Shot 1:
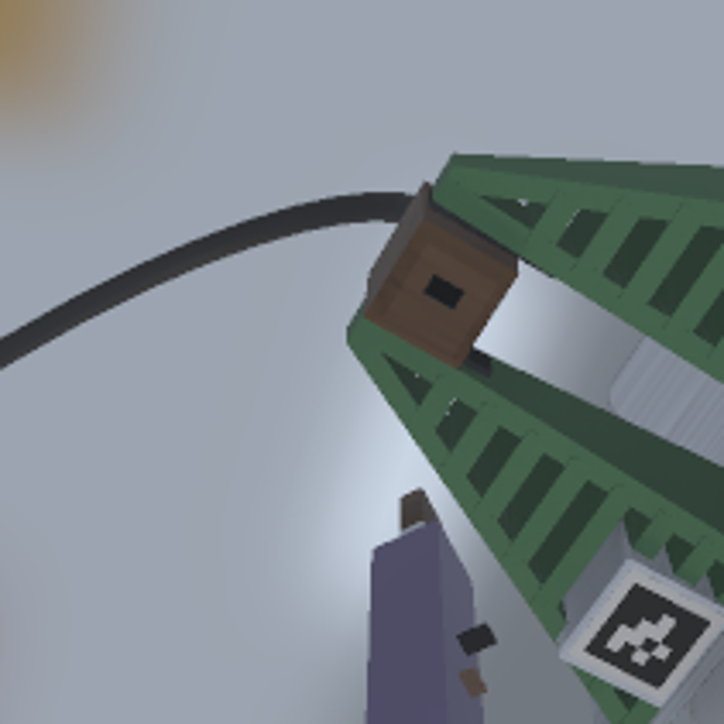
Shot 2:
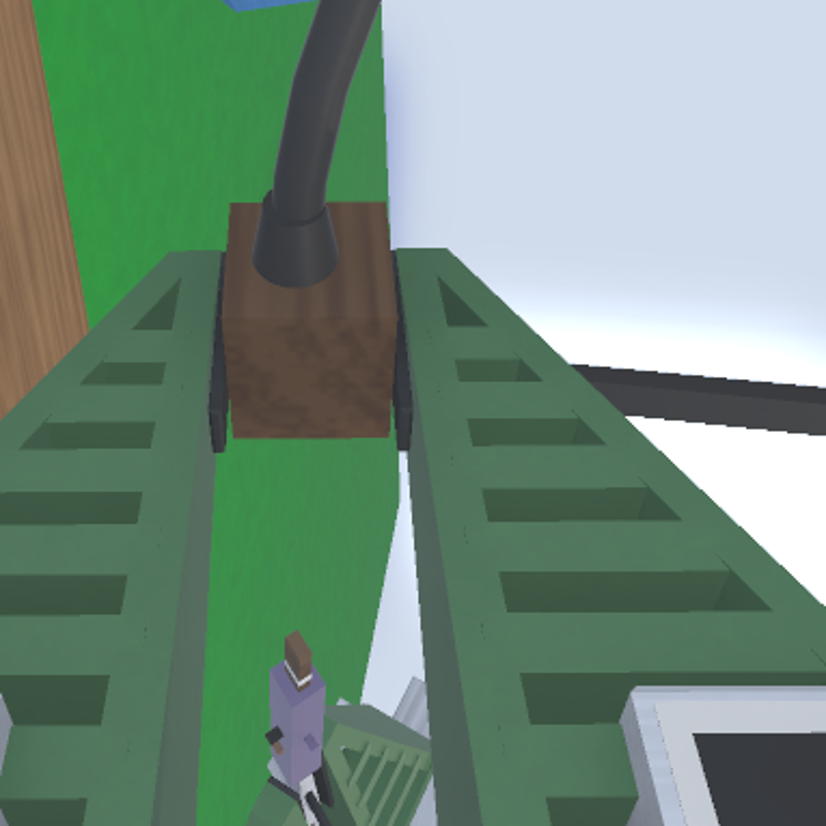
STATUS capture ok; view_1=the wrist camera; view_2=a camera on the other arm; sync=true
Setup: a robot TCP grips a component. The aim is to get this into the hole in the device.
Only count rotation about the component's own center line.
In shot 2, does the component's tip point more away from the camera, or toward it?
toward

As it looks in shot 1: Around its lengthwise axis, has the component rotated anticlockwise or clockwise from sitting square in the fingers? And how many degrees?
anticlockwise, 25 deg

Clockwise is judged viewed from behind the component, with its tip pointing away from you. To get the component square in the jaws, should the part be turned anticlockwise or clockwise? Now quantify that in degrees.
clockwise, 25 deg

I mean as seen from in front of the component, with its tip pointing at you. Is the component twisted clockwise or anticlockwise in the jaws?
clockwise

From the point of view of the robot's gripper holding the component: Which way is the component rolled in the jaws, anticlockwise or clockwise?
anticlockwise
